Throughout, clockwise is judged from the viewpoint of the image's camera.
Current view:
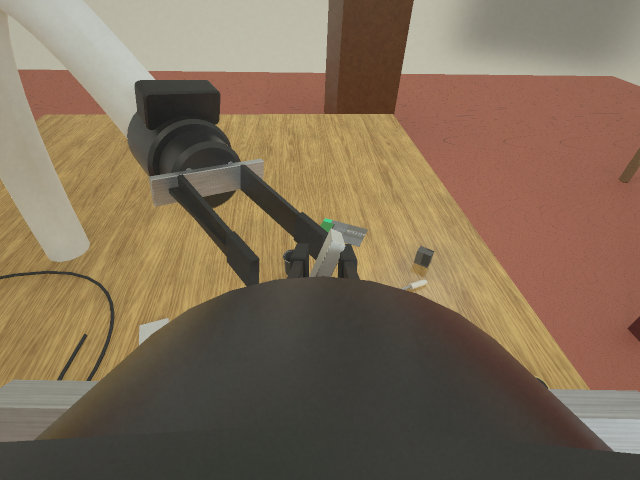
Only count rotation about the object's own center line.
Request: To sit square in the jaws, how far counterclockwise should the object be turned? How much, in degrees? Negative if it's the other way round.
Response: 23
